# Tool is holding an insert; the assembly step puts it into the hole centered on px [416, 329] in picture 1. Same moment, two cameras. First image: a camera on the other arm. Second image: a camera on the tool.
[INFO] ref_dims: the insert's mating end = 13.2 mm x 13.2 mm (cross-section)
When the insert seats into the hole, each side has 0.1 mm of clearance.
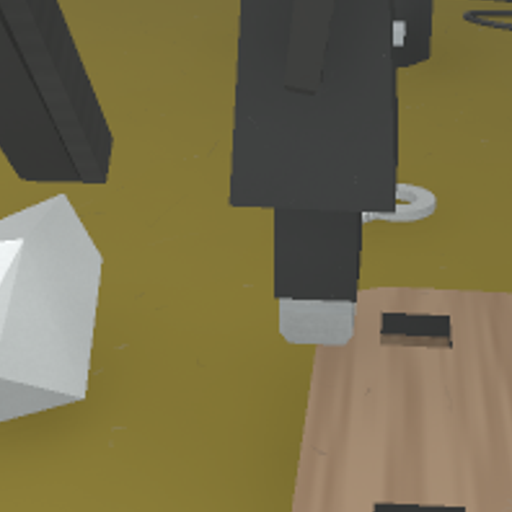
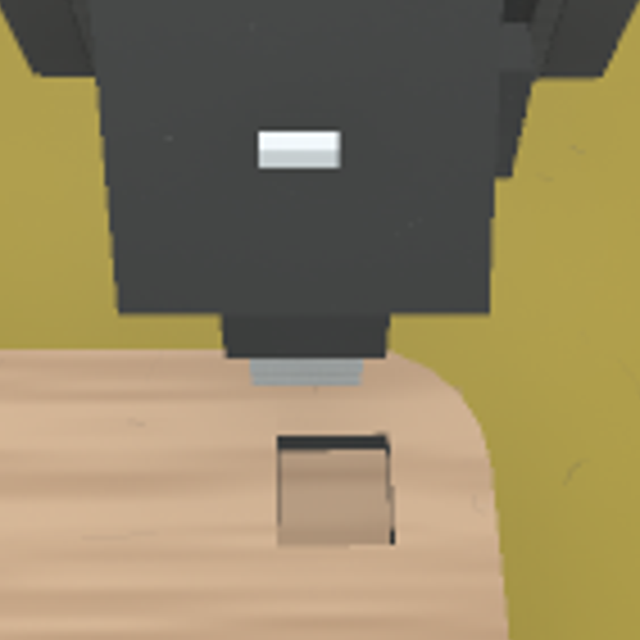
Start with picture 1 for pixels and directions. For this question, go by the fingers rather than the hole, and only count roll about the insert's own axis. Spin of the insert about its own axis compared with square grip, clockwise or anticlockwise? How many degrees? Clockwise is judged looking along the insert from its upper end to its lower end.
anticlockwise, 1°

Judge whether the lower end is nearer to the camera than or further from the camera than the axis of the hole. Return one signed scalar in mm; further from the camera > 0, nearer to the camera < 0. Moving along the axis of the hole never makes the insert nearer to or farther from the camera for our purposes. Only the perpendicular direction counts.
-3

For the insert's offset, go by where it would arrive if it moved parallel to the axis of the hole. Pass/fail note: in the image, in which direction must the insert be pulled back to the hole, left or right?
Right

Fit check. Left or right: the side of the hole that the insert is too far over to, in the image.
Left

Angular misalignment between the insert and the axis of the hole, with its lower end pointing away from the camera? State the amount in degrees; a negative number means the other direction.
0

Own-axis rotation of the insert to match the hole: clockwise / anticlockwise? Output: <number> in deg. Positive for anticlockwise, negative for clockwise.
+1

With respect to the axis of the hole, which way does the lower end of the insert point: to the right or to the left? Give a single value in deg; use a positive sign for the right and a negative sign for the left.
+1

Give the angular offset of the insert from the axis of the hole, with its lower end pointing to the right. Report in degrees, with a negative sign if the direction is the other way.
+1
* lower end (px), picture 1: (319, 331)
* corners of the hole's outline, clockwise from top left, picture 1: (381, 312), (449, 315), (452, 348), (380, 344)
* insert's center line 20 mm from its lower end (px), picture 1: (320, 232)
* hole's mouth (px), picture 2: (334, 488)
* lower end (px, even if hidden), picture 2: (306, 348)
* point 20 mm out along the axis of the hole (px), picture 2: (337, 418)
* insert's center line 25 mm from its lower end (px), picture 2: (304, 238)
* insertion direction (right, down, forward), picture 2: [0.01, 0.57, 0.82]
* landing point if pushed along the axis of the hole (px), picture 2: (306, 348)
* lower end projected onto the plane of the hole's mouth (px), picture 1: (318, 332)

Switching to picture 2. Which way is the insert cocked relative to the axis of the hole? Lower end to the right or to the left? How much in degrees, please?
0°

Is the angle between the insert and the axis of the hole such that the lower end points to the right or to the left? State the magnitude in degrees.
0°
